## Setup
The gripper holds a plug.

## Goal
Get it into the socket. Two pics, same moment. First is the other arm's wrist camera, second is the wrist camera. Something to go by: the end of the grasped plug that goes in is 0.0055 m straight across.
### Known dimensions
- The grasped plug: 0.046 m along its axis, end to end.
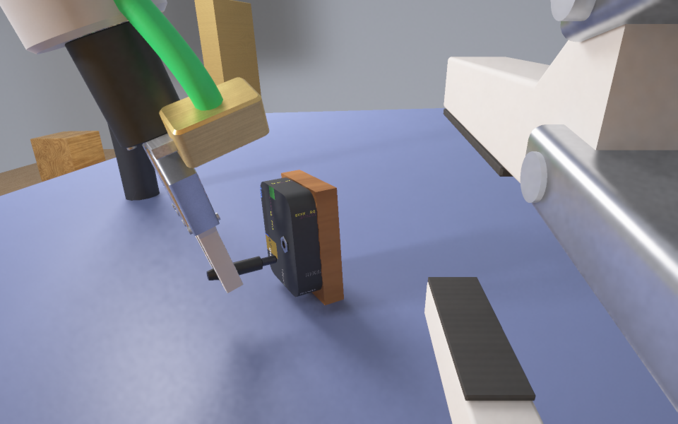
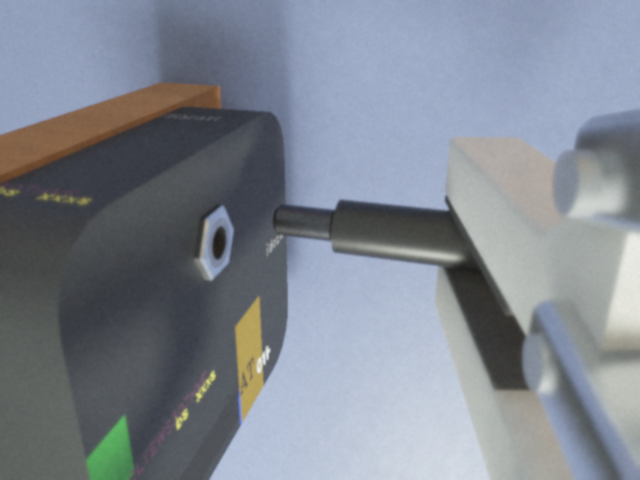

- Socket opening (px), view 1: [283, 244]
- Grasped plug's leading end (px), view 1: [275, 258]
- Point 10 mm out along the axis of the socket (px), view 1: [269, 248]
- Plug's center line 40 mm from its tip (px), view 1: [217, 273]
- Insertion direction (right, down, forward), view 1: [0.88, -0.20, 0.42]
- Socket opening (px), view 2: [219, 243]
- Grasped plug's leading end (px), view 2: [276, 219]
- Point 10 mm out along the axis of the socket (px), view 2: [276, 250]
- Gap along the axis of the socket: 7.3 mm
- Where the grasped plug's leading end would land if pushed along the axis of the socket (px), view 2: [237, 214]
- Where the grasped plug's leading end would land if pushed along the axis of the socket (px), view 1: [285, 256]

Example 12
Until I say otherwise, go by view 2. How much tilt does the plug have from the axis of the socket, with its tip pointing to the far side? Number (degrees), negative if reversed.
+1

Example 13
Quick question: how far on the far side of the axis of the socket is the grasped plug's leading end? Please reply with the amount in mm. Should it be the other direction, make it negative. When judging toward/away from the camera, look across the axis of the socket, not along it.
+6.4

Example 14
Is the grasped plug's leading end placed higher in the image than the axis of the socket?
Yes

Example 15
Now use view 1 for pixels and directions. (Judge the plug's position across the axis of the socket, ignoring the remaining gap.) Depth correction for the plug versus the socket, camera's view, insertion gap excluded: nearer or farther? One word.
nearer

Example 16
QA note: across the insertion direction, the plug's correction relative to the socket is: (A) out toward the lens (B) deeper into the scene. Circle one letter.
A
